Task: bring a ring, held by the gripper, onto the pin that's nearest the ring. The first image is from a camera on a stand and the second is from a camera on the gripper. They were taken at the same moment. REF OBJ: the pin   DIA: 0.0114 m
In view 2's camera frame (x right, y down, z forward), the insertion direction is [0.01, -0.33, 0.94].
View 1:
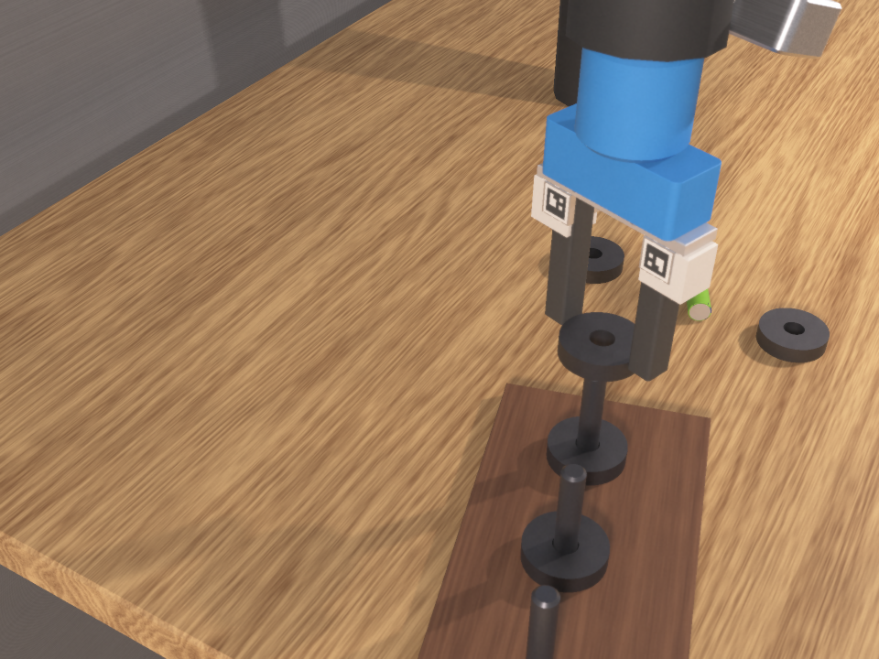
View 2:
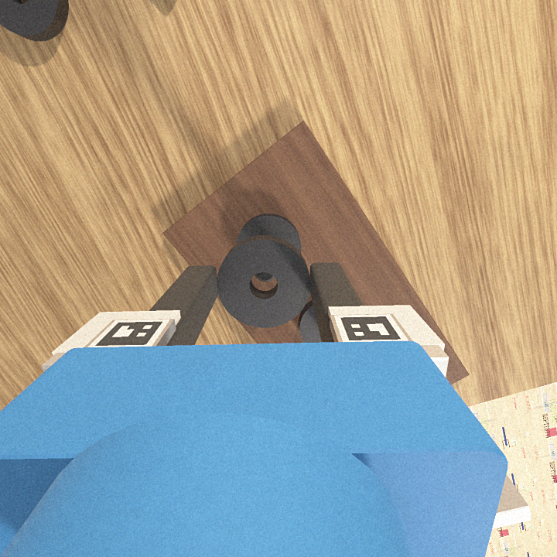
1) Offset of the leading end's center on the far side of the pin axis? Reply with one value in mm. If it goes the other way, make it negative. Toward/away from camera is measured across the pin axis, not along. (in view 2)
-0.7
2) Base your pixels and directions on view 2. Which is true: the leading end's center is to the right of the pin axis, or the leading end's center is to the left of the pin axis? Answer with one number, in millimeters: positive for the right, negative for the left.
0.3
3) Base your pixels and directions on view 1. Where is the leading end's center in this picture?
(600, 354)
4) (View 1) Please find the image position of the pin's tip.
(596, 371)
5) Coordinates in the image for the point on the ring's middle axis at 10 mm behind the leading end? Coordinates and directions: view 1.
(602, 338)
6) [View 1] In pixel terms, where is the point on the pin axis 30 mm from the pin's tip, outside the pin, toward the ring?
(602, 323)
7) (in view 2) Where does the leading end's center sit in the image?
(264, 278)
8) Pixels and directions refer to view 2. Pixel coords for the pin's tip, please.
(265, 272)
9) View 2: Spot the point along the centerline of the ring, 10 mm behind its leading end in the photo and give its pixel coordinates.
(263, 285)
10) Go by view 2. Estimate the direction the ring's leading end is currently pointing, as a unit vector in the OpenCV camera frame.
[0.01, -0.33, 0.94]
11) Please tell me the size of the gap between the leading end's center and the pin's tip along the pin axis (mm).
11.0
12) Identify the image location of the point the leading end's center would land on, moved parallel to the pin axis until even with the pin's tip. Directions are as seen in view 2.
(265, 271)
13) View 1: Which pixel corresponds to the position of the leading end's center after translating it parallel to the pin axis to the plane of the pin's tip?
(597, 371)
